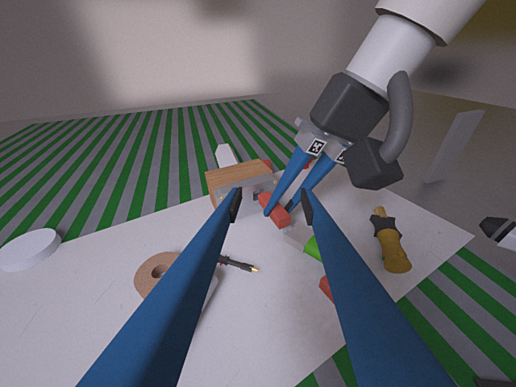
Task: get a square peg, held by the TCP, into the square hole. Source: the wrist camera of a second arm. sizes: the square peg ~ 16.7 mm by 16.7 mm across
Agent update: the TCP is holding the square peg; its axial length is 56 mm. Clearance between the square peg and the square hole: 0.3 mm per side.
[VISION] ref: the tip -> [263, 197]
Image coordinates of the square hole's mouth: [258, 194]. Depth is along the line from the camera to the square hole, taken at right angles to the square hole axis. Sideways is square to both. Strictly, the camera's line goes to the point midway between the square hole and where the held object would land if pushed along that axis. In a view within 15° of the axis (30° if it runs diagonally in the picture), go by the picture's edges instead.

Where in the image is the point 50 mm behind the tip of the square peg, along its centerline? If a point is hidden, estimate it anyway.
[282, 219]
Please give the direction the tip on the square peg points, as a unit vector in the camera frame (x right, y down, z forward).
[-0.43, -0.52, 0.74]
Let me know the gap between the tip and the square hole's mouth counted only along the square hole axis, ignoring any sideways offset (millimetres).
8.2 mm
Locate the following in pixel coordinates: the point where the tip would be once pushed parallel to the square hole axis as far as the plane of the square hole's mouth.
[261, 193]
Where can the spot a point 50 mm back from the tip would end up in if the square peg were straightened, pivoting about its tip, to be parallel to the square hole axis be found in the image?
[282, 219]
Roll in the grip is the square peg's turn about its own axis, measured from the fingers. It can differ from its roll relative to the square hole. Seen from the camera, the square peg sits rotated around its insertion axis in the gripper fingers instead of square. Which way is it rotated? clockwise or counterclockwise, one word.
counterclockwise
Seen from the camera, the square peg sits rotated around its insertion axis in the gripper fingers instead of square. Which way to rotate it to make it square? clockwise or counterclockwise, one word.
clockwise
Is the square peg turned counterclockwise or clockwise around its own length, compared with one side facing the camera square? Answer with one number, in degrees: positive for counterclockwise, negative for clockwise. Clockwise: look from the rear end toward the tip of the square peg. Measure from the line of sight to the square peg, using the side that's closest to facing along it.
-25
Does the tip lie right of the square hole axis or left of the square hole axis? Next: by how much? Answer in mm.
Right, 3.2 mm
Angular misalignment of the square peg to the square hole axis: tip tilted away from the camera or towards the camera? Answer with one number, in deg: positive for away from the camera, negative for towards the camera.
0
